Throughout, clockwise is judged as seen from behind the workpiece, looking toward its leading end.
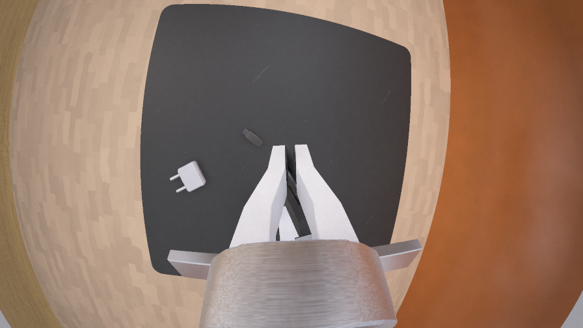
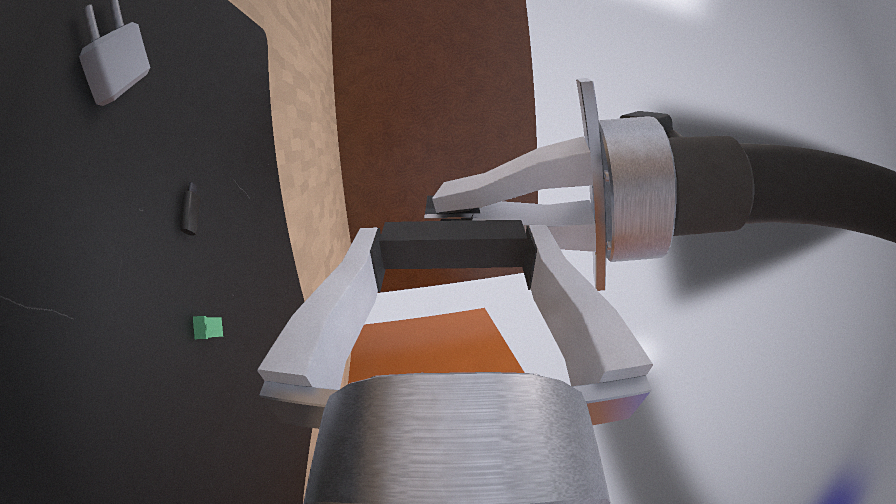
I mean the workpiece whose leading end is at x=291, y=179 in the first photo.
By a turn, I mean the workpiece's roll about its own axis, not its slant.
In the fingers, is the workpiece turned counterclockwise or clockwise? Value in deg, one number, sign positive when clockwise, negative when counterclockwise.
-13
